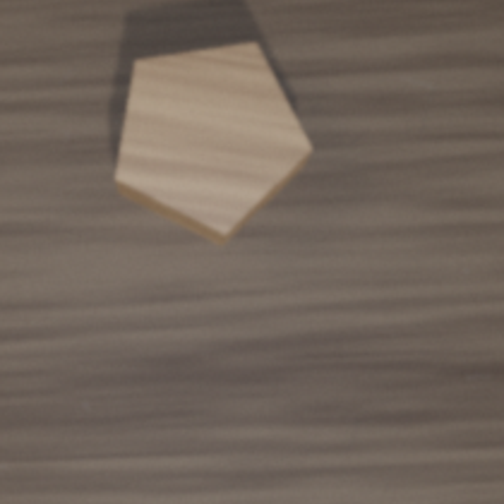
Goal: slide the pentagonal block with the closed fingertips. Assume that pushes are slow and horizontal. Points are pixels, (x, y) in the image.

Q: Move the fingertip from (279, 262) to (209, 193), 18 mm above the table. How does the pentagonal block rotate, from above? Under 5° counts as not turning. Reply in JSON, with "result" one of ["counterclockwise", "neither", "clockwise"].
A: {"result": "clockwise"}
